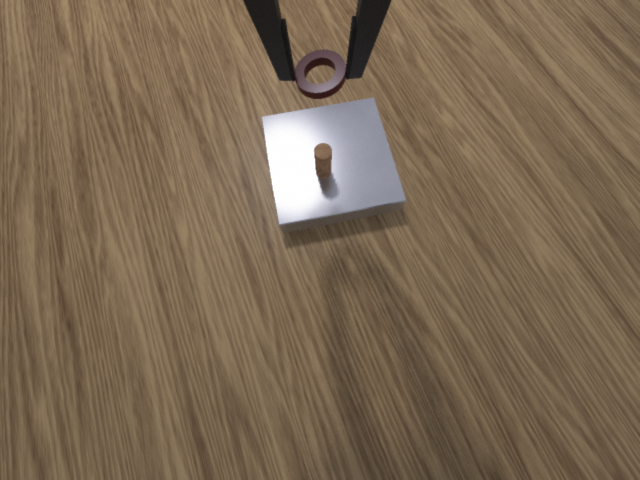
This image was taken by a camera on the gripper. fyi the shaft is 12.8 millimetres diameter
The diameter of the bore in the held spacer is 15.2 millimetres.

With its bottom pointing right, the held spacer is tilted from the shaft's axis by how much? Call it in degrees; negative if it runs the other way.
7.6

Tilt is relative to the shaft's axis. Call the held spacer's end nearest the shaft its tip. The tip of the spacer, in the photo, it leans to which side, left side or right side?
right

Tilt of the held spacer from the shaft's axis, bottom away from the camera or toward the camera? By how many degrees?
2.7° away

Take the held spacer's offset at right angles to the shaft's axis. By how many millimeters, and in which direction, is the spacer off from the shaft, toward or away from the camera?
1.7 mm away from the camera

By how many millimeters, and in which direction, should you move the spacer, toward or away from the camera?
1.7 mm toward the camera
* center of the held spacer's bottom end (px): (320, 77)
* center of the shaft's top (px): (322, 150)
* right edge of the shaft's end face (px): (331, 150)
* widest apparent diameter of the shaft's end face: 18 px
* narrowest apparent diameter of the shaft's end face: 16 px
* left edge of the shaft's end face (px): (313, 151)
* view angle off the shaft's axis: 35.1°
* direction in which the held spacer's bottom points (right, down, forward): [0.14, 0.23, 0.96]
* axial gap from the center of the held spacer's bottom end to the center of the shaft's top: 56.4 mm
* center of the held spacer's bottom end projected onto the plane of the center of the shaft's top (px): (322, 148)
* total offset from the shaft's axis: 1.7 mm
